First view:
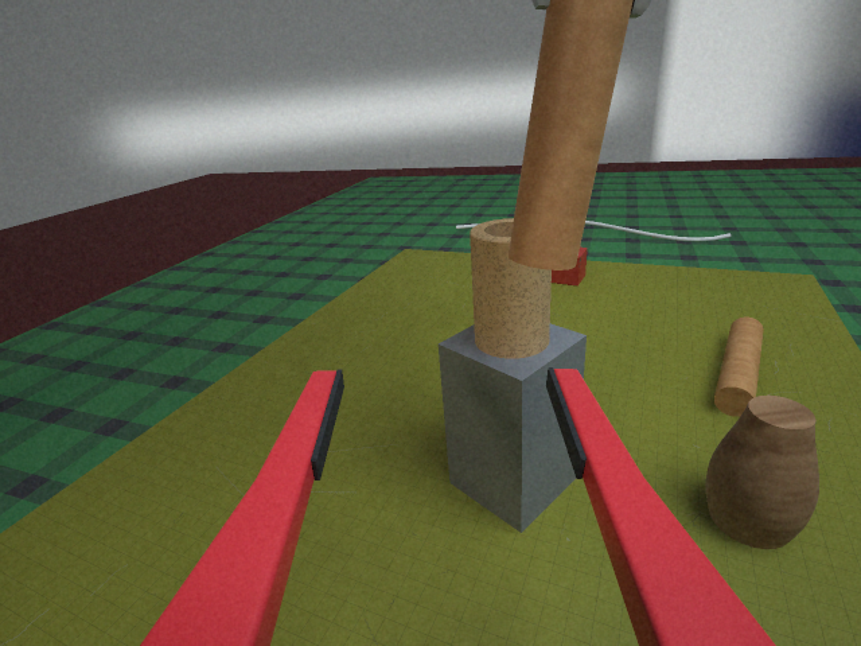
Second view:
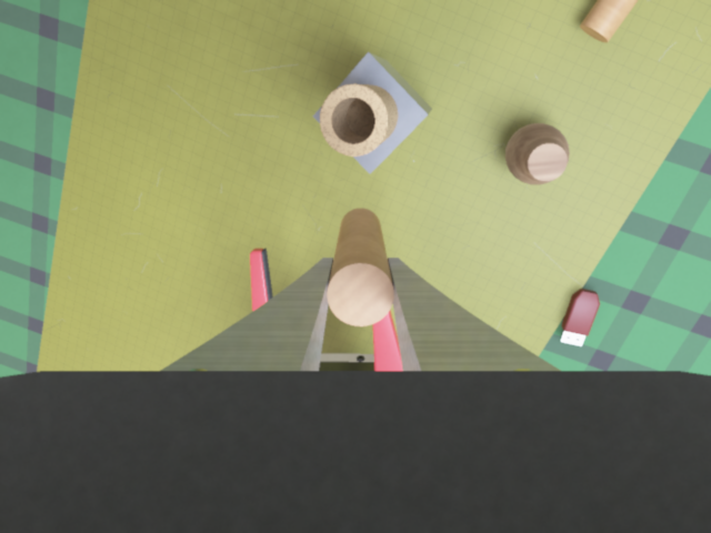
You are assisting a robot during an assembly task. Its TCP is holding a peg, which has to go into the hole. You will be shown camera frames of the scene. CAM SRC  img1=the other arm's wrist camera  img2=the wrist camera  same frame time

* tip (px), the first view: [541, 259]
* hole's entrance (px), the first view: [510, 228]
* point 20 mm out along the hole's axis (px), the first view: [510, 169]
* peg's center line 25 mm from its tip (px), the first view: [560, 159]
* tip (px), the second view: [360, 228]
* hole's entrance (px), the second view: [353, 121]
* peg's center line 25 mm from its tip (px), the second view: [360, 241]
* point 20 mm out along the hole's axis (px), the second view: [343, 124]
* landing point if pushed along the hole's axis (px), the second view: [362, 225]
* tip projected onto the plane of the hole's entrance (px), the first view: [541, 274]

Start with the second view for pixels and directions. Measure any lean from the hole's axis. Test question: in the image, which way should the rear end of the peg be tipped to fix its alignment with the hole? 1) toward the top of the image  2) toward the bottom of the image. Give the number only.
2

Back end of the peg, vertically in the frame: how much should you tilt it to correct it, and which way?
4°, down

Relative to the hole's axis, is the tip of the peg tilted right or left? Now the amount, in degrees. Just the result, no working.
left, 10°

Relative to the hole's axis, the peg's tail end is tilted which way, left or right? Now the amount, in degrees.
right, 10°

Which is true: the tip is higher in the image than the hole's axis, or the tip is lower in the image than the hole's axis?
lower
